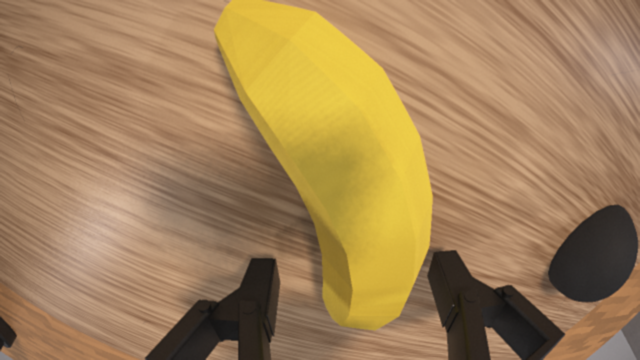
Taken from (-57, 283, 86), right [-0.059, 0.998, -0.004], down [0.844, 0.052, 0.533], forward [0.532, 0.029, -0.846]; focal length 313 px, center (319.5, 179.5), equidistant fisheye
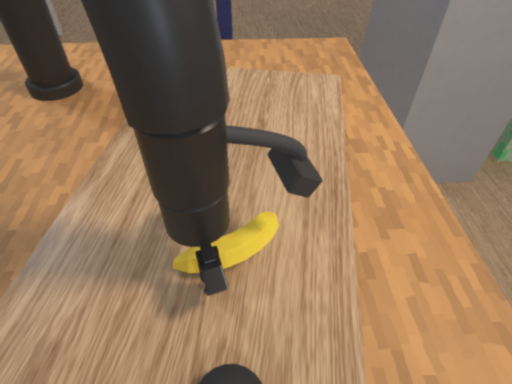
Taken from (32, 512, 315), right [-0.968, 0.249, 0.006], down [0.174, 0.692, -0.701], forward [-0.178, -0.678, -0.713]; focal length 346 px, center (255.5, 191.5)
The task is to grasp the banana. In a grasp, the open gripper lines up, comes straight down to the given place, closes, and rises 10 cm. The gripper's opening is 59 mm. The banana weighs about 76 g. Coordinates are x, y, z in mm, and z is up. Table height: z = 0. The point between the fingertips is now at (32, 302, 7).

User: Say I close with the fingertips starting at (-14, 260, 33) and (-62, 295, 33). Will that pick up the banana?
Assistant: No
